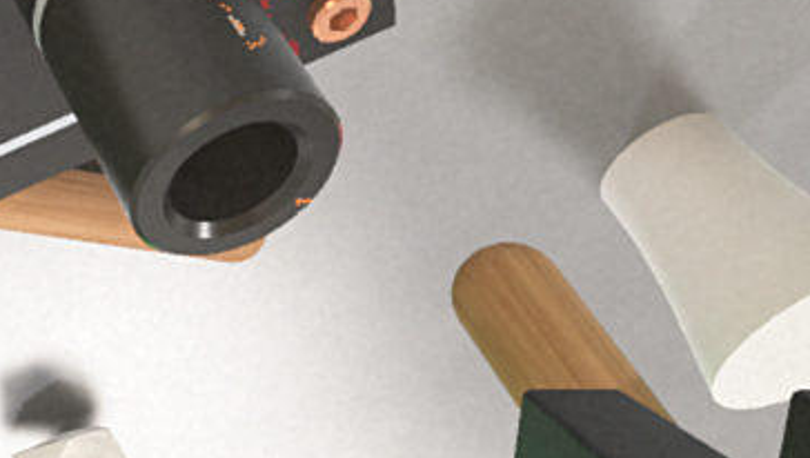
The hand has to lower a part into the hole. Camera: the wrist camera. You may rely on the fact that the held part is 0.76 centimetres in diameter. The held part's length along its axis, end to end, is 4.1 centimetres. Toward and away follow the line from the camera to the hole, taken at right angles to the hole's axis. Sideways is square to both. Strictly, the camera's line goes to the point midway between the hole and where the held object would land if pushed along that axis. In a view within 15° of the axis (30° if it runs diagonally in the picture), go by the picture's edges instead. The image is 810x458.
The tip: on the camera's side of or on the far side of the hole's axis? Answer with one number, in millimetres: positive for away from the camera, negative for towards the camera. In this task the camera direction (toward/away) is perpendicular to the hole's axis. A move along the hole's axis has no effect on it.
24.0

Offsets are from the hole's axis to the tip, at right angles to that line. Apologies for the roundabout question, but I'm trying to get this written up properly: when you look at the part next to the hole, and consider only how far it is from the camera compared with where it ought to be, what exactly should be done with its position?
Move it closer to the camera
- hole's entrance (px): (238, 181)
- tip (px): (480, 257)
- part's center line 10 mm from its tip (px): (553, 358)
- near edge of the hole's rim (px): (212, 147)
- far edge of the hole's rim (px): (263, 213)
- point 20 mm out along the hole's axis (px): (384, 422)

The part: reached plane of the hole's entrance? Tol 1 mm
yes
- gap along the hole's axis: 0.2 mm
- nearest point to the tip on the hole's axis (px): (239, 183)
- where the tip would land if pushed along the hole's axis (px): (479, 255)
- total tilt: 0°
